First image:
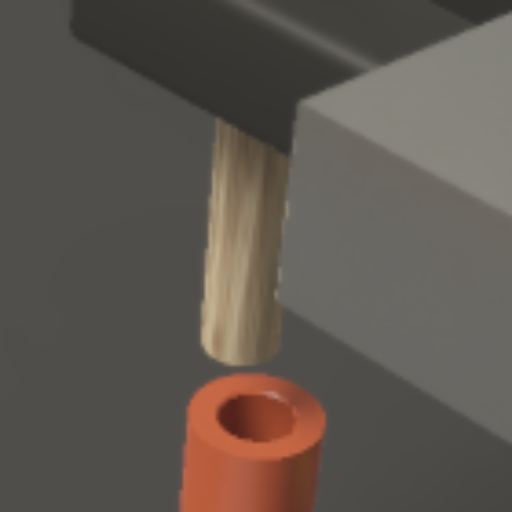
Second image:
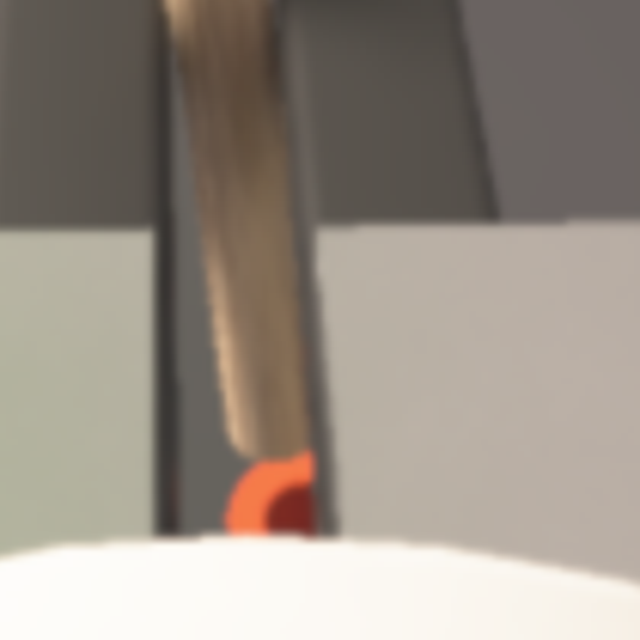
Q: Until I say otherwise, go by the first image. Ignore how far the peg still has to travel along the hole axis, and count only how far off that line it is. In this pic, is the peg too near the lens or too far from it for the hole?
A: Too near
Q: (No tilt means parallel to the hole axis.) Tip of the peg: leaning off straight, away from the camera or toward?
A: Away
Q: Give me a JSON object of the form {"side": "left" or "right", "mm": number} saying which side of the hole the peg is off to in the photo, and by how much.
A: {"side": "left", "mm": 2.2}
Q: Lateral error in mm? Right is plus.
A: -2.2 mm
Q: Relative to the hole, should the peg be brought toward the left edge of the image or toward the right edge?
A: It should be brought toward the right edge.
